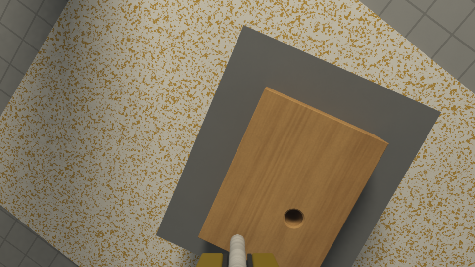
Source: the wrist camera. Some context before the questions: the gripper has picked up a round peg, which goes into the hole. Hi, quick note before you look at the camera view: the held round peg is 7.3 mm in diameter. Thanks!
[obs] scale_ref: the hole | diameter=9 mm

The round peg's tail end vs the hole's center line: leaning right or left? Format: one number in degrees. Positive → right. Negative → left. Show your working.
Tip at [237, 241]
20 mm back along its center line: [237, 257]
If it were straight, that would be at [231, 265]
The difference has a component of 5.0 px right
At about 2.32 px/mm, that's 5.0 / 2.32 = 2.2 mm
Its tail end leans asin(2.2 / 20) = 6° that way, so its tip points left
Final answer: 6

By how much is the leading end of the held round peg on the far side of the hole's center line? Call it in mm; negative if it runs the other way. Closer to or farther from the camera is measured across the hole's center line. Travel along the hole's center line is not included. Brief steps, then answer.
Tip at [237, 241], hole at [293, 218]
Gap along the axis ≈ 7.5 mm
Pushed straight in, it lands at [239, 234]
Its miss has a component of 21.4 px farther from the camera
Scale that way ≈ 1.85 px/mm
Offset = 21.4 / 1.85 = 11.6 mm
Final answer: 11.6

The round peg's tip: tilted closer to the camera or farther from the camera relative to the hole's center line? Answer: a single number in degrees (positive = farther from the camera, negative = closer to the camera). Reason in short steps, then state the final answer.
If it were straight, the round peg would be seen about 29° from end-on
It's seen about 18° from end-on
Its tail end leans 29 - 18 = 11° closer to the camera, so its tip points farther from the camera
Final answer: 11
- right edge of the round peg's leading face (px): [244, 242]
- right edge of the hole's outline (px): [302, 219]
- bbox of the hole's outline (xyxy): [284, 210, 302, 227]
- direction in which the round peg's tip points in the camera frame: [0.00, 0.00, 1.00]
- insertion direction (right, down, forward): [0.12, -0.17, 0.98]
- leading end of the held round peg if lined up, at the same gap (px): [294, 225]
